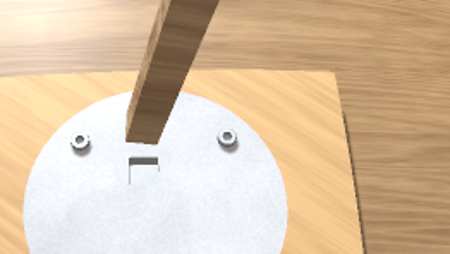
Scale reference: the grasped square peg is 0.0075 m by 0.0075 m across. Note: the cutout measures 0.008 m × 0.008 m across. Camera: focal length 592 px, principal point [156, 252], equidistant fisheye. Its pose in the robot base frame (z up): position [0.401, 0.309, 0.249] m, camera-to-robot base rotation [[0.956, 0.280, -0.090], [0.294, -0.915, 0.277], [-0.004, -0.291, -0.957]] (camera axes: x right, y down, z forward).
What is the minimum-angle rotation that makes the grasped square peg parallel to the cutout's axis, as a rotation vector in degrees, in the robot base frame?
[4, -11, 0]
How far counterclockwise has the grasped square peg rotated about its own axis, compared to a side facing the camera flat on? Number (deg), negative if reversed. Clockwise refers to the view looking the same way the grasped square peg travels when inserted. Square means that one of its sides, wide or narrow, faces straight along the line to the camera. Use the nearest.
15.3
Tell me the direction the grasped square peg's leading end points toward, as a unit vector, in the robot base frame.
[-0.18, -0.07, -0.98]
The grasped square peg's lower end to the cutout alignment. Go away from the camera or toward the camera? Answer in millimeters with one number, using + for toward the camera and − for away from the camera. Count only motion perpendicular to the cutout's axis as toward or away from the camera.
0.0
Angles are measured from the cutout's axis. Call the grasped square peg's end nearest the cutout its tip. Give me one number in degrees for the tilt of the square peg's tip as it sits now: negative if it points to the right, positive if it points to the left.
+11.4°
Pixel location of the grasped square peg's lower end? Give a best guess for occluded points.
[141, 130]
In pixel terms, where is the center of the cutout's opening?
[143, 170]
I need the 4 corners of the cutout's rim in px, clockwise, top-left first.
[128, 157], [158, 156], [158, 183], [128, 184]
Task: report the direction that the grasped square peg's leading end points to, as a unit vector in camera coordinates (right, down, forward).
[-0.19, 0.30, 0.94]
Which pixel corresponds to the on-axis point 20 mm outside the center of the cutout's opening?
[141, 135]
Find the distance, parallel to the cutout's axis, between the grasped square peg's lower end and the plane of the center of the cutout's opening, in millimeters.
22.5 mm
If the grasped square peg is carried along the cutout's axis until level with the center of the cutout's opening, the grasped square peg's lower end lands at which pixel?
[143, 170]
